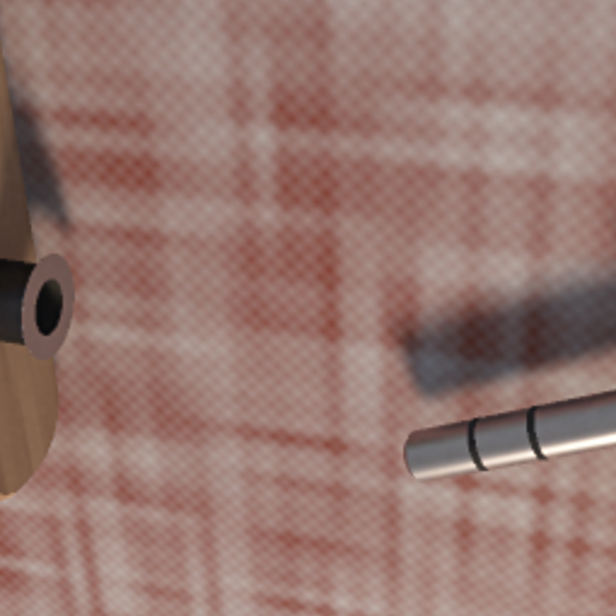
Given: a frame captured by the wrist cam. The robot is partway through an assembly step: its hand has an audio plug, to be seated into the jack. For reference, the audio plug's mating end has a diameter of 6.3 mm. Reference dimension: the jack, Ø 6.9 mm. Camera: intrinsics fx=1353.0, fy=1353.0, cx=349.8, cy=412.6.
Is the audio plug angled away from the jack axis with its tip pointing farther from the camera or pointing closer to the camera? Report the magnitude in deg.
farther, 16°
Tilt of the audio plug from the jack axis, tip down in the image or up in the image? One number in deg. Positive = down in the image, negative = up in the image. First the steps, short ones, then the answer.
Tip at (412, 457)
20 mm back along its center line: (566, 427)
If it were straight, that would be at (576, 485)
The difference has a component of 55.9 px up in the image
At about 8.63 px/mm, that's 55.9 / 8.63 = 6.5 mm
Its rear end leans asin(6.5 / 20) = 19° that way, so its tip points down in the image
Answer: 19
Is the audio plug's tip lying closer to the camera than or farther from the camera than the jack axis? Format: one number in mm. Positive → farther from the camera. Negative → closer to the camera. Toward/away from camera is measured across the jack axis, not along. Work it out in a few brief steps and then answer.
Tip at (412, 457), jack at (48, 307)
Gap along the axis ≈ 44.0 mm
Pushed straight in, it lands at (82, 402)
Its miss has a component of 48.3 px farther from the camera
Scale that way ≈ 3.65 px/mm
Offset = 48.3 / 3.65 = 13.2 mm
Answer: 13.2
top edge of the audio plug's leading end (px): (409, 439)
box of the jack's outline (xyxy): [34, 278, 62, 335]
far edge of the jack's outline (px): (61, 310)
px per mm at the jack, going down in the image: 8.4
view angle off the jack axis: 63°
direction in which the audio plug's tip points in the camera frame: [-0.86, 0.19, 0.48]
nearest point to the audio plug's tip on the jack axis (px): (403, 360)
